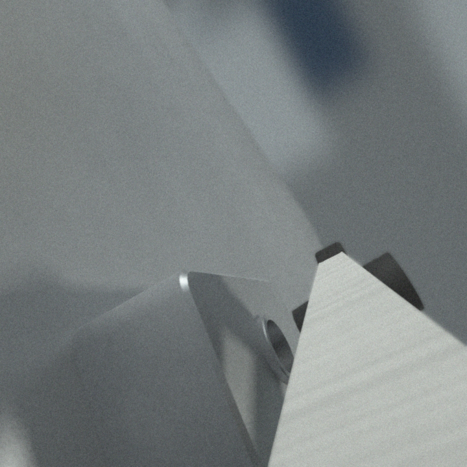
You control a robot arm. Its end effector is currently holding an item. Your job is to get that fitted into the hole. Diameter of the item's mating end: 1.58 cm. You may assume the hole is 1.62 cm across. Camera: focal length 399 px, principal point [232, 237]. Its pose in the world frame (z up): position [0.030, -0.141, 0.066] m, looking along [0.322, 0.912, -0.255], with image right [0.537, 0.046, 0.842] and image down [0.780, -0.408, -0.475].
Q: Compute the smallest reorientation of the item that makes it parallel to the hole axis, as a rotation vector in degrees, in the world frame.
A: [4, 0, 0]

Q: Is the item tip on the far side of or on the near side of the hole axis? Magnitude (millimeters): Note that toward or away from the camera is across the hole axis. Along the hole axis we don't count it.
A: 2.6 mm to the near side

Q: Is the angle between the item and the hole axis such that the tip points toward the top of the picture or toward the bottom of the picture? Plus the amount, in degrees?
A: 2 degrees down

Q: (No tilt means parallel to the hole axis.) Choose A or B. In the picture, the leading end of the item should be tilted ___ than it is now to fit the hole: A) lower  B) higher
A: B

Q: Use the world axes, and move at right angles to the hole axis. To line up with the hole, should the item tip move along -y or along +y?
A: +y

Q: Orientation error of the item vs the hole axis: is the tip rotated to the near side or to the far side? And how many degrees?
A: 3 degrees to the near side

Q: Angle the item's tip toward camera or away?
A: away

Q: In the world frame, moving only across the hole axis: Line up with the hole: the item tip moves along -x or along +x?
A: +x

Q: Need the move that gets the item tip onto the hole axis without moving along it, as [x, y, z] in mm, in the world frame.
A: [2.2, 1.6, 0.0]

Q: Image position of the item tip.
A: [304, 332]

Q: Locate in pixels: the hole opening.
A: [281, 346]

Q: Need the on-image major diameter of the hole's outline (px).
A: 60

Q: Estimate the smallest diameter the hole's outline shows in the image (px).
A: 15

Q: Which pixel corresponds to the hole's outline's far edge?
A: [288, 343]

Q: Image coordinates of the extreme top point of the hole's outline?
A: [269, 319]

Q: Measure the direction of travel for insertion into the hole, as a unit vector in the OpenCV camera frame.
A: [-0.84, 0.47, 0.25]

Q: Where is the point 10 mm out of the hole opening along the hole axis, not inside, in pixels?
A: [313, 331]

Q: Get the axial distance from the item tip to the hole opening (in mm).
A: 8.1

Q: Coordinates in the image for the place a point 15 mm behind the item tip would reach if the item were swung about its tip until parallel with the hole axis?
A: [355, 308]

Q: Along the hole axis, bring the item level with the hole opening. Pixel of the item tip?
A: [278, 344]

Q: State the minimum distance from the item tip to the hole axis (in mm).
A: 2.7
